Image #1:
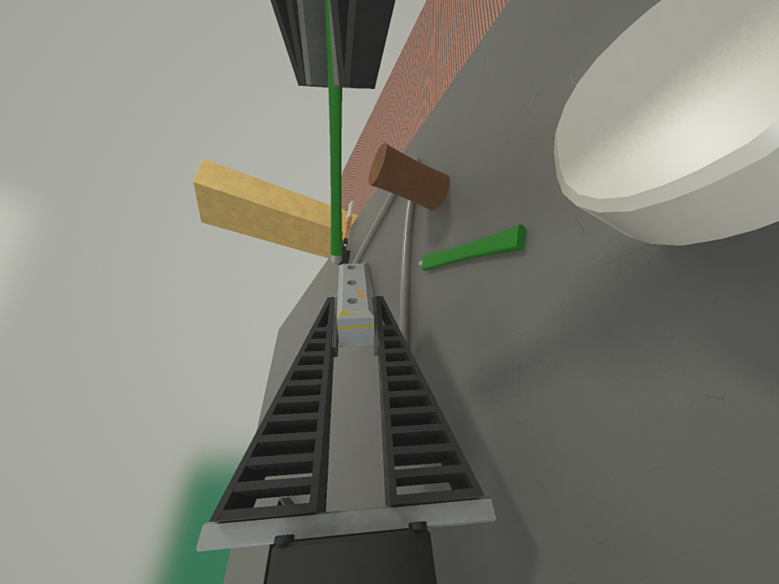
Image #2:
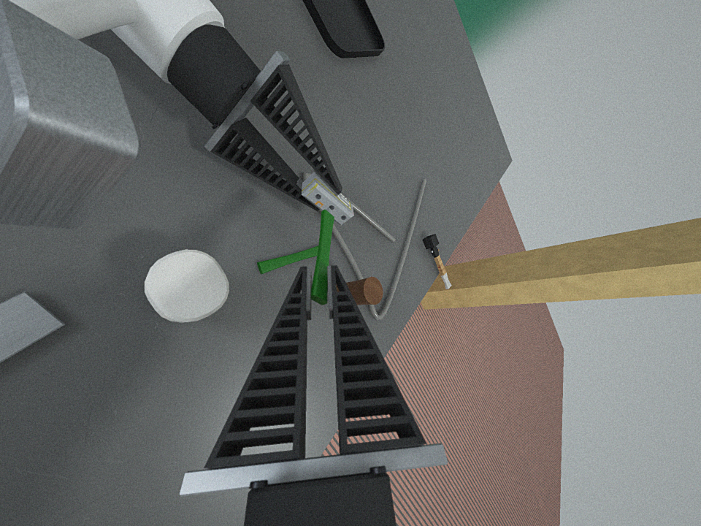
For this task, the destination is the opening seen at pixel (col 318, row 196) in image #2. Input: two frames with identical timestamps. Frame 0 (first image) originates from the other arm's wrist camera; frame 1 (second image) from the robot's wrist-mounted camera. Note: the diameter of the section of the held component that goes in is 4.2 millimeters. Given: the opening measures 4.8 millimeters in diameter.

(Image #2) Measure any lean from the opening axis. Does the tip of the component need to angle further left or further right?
Further left
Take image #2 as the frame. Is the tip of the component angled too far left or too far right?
Too far right
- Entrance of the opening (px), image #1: [352, 300]
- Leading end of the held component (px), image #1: [336, 261]
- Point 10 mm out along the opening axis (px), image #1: [351, 282]
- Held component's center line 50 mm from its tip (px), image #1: [335, 128]
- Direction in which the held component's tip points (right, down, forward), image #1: [-0.12, 0.77, 0.63]
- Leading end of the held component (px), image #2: [328, 209]
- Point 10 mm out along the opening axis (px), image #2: [318, 204]
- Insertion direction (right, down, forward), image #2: [-0.09, -0.76, 0.65]
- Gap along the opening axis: 17.8 mm
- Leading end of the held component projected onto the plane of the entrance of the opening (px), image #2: [327, 195]
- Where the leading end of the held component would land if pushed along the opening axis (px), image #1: [339, 295]
